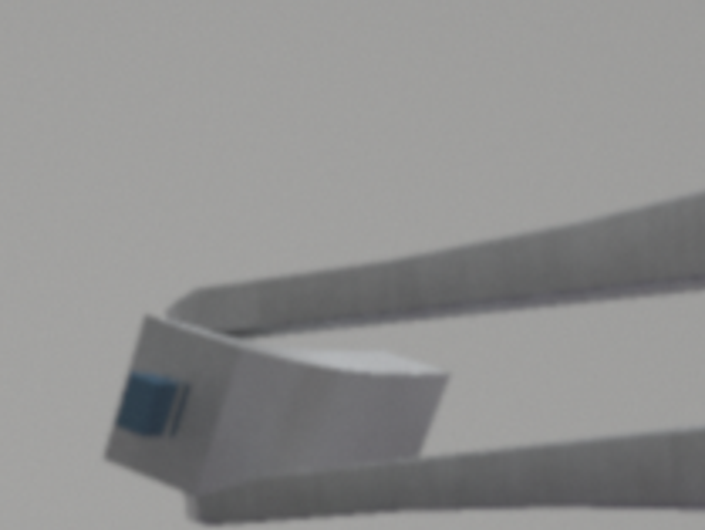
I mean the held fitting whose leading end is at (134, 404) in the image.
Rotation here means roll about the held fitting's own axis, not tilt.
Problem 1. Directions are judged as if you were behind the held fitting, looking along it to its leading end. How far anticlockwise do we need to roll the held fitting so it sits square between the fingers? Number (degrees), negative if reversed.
-26.4

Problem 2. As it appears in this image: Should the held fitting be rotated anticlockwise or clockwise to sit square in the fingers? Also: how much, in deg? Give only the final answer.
26.4 degrees anticlockwise
